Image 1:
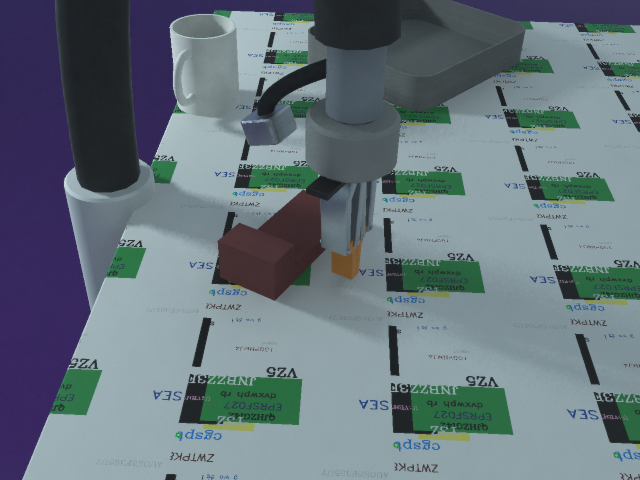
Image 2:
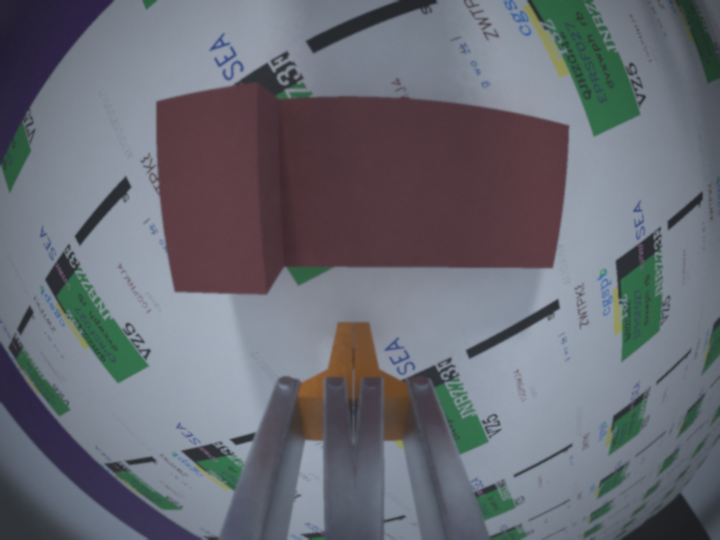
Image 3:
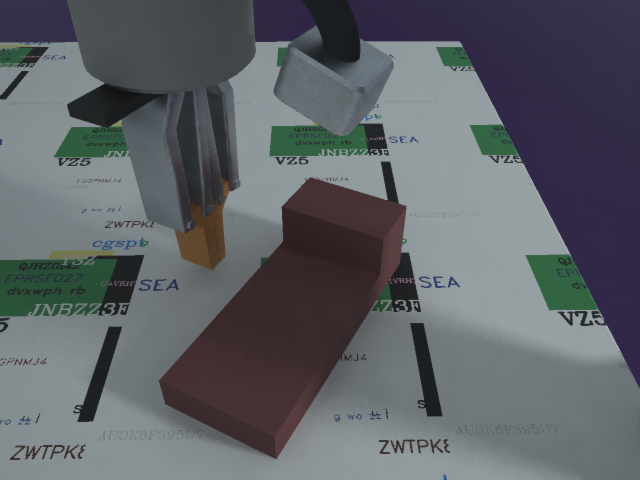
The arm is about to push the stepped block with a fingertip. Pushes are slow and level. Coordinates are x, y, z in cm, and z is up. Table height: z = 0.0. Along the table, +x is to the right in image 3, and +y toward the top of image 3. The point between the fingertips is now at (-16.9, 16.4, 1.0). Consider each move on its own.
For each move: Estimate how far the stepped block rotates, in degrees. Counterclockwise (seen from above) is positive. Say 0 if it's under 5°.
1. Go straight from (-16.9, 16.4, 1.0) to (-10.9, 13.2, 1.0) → 0
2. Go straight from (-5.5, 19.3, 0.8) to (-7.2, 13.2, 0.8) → -22
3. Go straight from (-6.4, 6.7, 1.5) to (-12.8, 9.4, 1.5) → -27
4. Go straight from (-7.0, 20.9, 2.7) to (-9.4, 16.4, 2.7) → 0
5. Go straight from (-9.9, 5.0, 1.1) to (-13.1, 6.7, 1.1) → -17
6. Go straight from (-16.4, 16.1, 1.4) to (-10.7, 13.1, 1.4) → 0
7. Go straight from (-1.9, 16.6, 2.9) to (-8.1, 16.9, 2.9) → 19
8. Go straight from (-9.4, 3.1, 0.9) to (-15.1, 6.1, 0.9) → -23
